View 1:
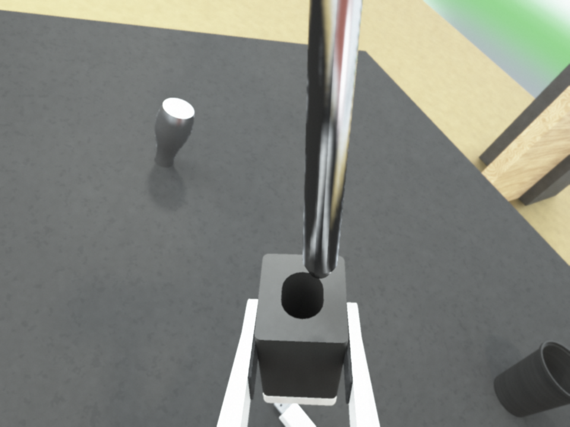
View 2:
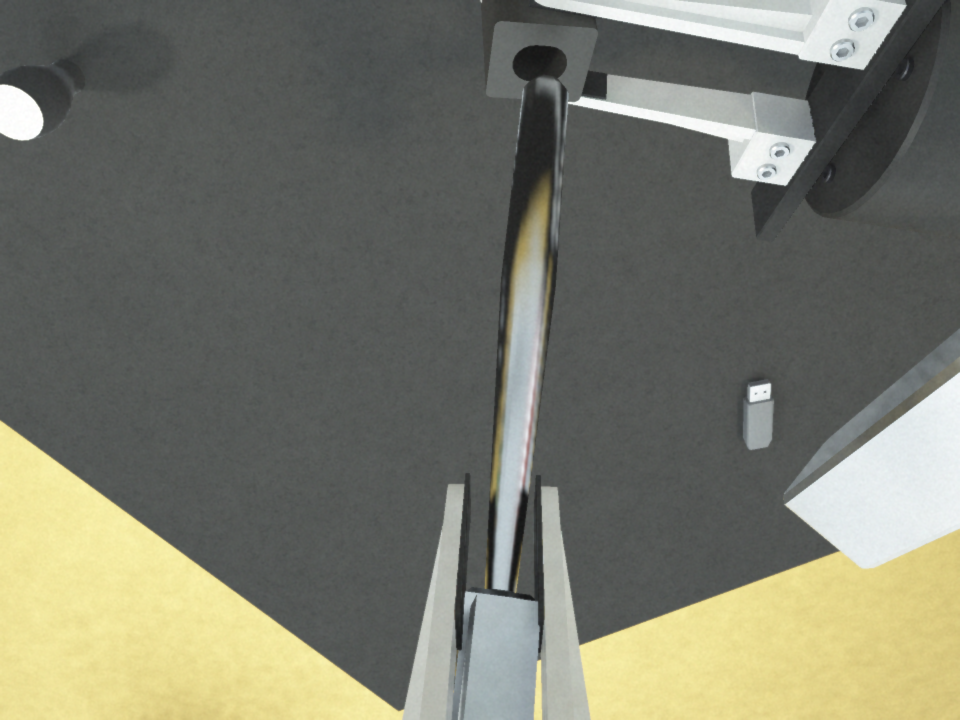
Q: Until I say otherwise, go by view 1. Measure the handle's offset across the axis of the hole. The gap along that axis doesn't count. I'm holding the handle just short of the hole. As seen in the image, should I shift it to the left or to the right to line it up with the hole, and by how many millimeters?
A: To the left, 3.7 mm

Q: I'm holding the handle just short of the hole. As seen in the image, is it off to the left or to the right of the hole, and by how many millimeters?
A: To the right, 3.7 mm

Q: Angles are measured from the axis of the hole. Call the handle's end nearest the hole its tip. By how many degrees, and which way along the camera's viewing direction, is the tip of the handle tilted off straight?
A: 8° toward the camera

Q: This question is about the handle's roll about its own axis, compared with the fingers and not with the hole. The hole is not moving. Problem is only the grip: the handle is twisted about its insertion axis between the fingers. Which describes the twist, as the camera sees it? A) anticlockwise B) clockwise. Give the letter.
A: B
